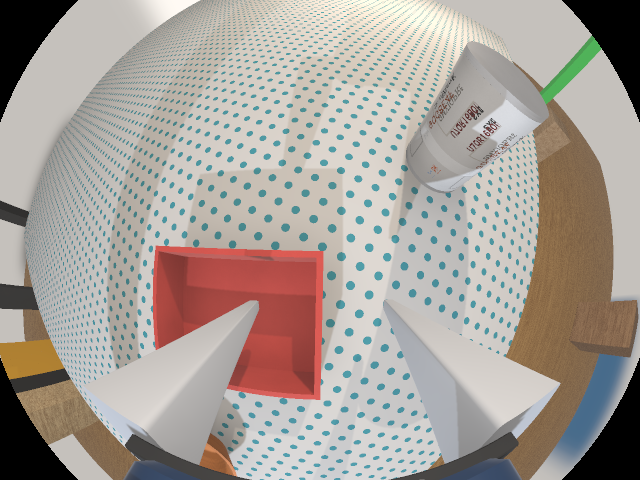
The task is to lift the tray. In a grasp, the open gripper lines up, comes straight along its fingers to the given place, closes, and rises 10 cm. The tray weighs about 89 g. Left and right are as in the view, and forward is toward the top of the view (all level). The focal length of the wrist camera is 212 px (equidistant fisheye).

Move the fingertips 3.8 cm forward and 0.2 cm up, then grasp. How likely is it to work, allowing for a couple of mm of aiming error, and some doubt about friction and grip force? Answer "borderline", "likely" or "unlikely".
unlikely
